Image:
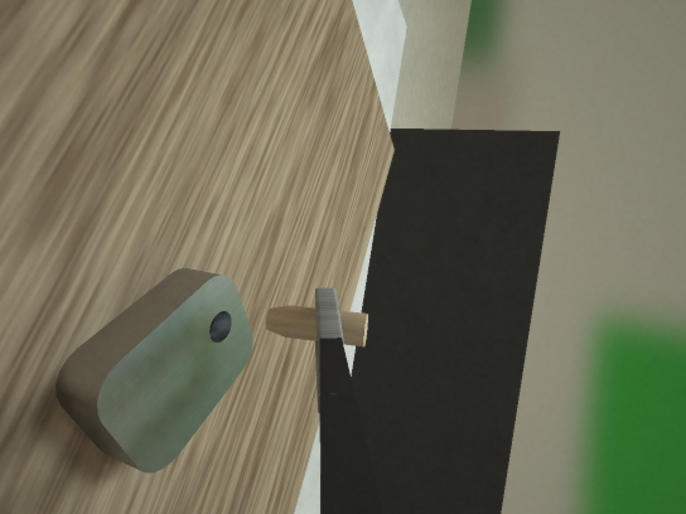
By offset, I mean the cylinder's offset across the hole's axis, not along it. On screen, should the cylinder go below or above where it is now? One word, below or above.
below
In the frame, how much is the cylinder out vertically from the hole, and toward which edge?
7.2 mm, toward the top edge
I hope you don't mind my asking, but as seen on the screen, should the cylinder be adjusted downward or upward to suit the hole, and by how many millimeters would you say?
Downward, 7.2 mm
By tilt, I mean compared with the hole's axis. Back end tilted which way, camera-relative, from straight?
Away from the camera.
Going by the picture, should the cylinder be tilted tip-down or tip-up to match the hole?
tip-up
